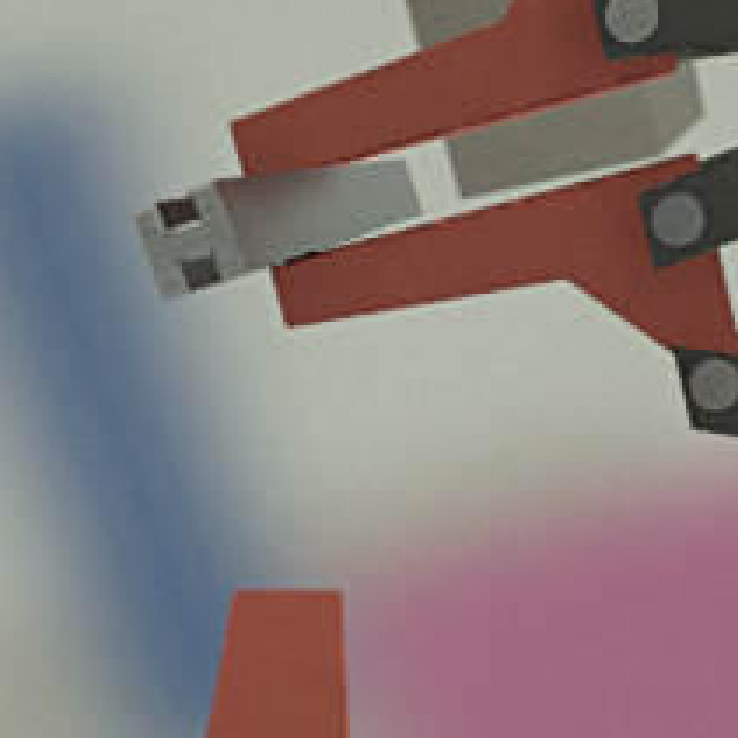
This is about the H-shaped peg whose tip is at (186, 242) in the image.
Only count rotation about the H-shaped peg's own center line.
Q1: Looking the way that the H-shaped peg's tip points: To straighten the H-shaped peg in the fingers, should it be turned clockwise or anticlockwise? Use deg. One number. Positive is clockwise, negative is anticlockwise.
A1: -5
